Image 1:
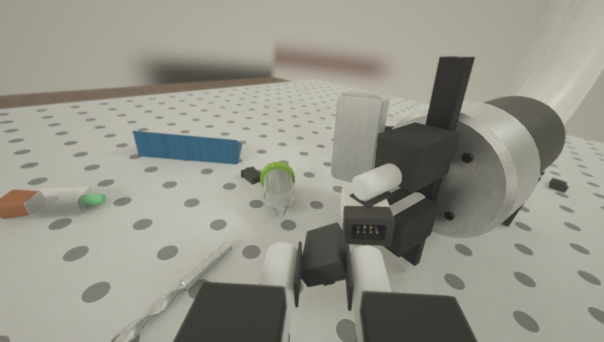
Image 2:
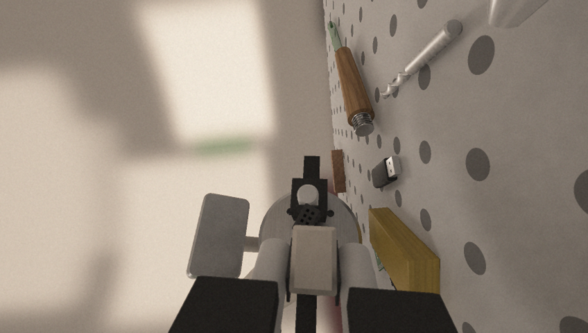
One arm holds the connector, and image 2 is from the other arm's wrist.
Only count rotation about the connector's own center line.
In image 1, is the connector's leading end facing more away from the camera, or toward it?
away
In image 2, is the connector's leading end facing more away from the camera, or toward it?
toward
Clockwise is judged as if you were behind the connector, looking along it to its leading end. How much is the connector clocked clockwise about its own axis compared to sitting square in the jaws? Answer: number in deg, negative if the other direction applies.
-26.7
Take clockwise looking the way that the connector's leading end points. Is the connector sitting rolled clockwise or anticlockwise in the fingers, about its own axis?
anticlockwise
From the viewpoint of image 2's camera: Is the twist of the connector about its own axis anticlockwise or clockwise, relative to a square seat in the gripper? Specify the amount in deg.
26.7° clockwise
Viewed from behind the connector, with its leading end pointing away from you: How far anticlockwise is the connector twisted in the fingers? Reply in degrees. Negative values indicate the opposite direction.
+26.7
